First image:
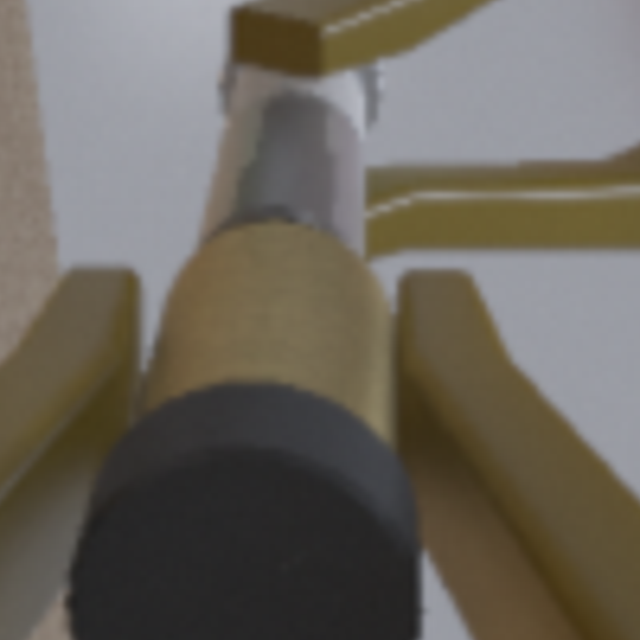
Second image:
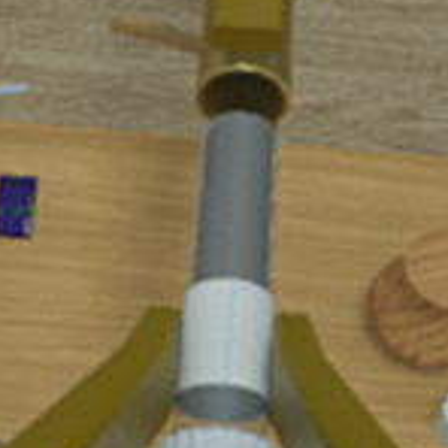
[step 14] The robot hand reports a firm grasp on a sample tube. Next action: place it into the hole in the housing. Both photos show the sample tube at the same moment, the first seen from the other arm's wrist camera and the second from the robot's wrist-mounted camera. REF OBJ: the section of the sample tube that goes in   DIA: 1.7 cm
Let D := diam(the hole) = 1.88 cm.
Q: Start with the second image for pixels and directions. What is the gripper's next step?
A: It's lined up and straight, so slide it straight in.
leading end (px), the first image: (275, 293)
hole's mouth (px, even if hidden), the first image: (277, 330)
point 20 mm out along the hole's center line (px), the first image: (285, 255)
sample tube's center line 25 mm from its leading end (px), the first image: (285, 209)
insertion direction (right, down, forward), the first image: [-0.02, 0.28, -0.96]
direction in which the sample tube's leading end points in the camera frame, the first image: [-0.02, 0.28, -0.96]
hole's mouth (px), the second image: (242, 101)
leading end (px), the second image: (240, 136)
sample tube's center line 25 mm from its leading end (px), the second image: (233, 231)
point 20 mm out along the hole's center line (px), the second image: (237, 172)
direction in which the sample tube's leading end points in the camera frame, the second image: [0.06, -0.83, 0.56]
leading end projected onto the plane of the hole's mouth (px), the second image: (242, 103)
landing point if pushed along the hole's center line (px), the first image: (270, 330)
